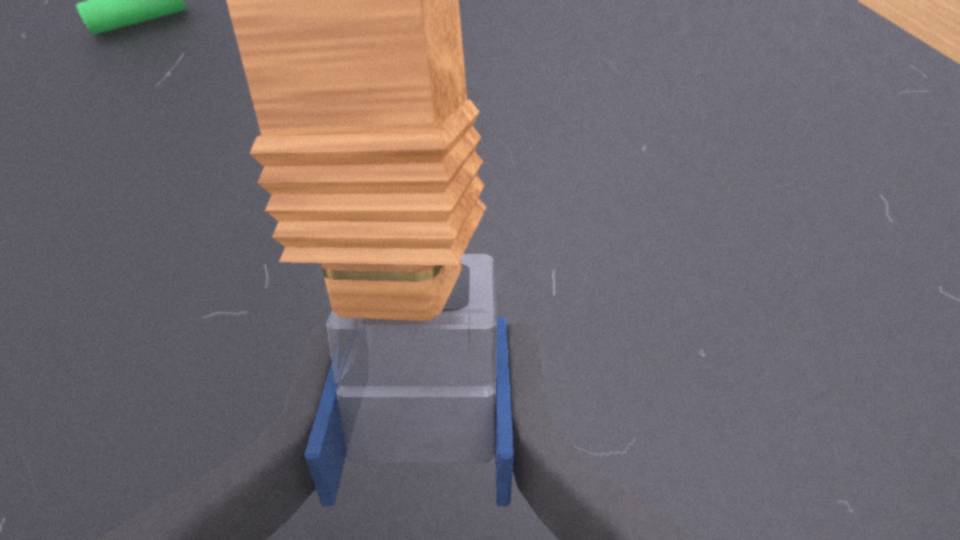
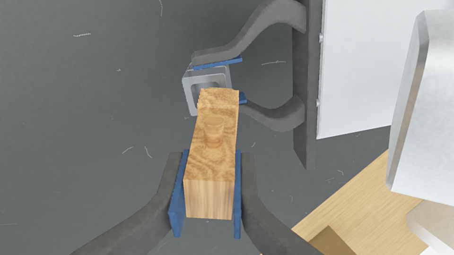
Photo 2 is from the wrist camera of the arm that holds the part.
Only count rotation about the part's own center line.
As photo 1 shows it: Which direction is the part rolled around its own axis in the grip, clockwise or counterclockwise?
clockwise

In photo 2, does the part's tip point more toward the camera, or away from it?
away

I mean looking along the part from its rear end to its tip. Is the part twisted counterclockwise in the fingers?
no

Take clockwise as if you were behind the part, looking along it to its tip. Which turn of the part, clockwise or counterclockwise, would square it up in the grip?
counterclockwise
